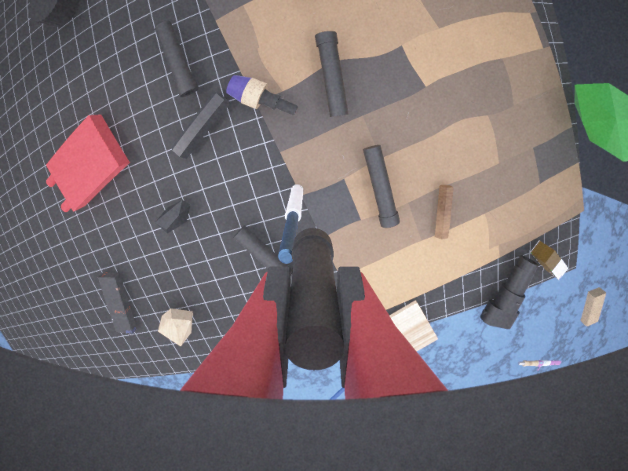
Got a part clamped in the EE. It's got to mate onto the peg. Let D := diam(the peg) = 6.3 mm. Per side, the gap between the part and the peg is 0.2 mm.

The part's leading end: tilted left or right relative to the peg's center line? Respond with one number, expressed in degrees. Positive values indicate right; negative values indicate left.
0
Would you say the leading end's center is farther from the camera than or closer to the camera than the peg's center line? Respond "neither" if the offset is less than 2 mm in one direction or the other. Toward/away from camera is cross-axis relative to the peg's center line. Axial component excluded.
Closer
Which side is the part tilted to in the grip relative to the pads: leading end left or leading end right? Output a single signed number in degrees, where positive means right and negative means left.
-1
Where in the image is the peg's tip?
[286, 257]
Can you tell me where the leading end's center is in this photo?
[312, 246]
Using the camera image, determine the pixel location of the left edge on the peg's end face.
[280, 256]
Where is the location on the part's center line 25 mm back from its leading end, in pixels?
[313, 276]
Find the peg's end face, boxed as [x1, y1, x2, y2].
[280, 251, 291, 262]
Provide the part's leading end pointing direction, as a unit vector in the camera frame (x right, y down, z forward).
[-0.01, -0.35, 0.94]
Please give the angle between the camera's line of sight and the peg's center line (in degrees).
25
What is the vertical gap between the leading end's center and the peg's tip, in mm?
0.1
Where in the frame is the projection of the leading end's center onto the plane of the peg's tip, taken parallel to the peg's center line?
[312, 246]
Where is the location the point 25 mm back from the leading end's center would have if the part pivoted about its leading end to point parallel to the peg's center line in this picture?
[313, 276]
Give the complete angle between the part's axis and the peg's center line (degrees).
0
